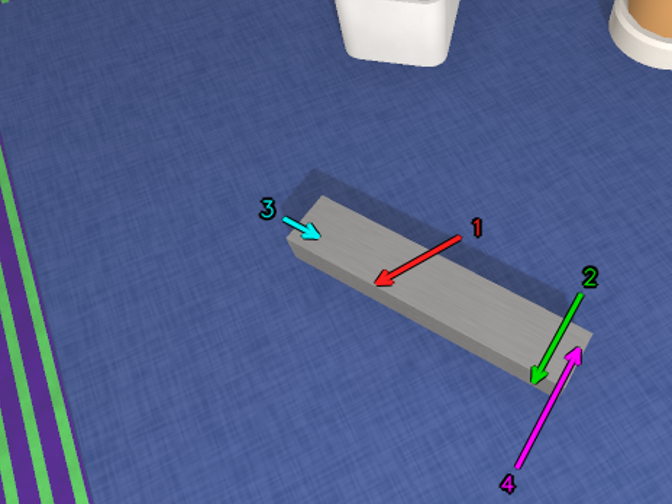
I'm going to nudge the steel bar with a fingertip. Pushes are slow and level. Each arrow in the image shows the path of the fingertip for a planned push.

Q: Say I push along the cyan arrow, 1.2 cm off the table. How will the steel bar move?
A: It slides along with almost no turn.
